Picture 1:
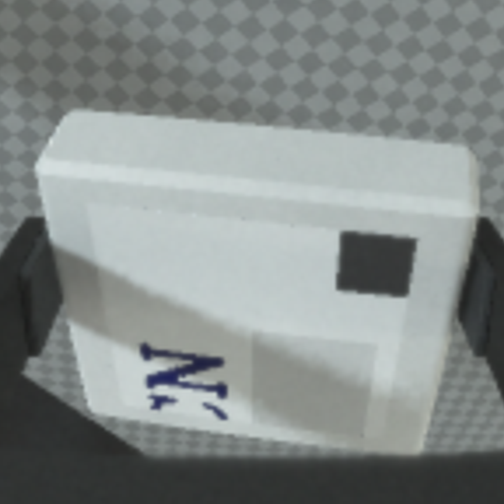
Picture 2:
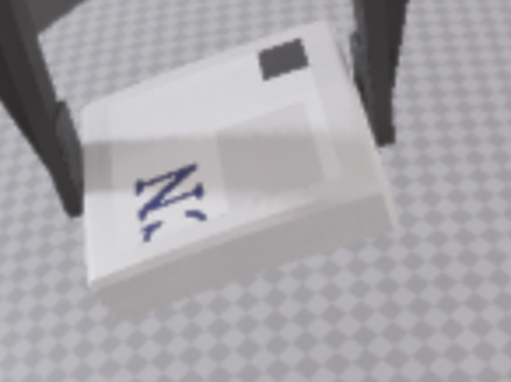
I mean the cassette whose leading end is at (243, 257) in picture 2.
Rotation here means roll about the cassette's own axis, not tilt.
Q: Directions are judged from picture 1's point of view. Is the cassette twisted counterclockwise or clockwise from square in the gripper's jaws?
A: clockwise
